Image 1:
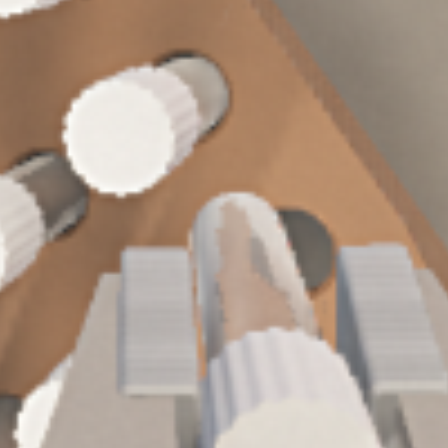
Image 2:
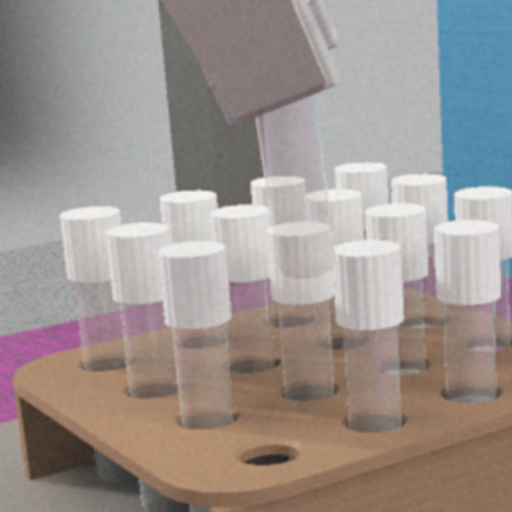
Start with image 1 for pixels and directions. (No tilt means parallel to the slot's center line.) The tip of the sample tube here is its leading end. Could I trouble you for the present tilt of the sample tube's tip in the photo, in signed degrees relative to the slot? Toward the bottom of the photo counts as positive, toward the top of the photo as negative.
-3°

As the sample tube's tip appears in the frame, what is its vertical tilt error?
Tip tilted up

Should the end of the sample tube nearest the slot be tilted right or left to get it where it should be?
right

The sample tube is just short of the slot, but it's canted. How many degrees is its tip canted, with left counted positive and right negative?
+14°

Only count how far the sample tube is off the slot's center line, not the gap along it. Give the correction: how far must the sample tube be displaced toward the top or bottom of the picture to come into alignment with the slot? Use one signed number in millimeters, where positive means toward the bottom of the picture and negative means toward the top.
+9.7 mm

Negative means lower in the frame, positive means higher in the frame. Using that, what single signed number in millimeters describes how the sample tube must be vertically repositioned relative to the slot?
-9.7 mm

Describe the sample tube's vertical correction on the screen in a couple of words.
Move it down
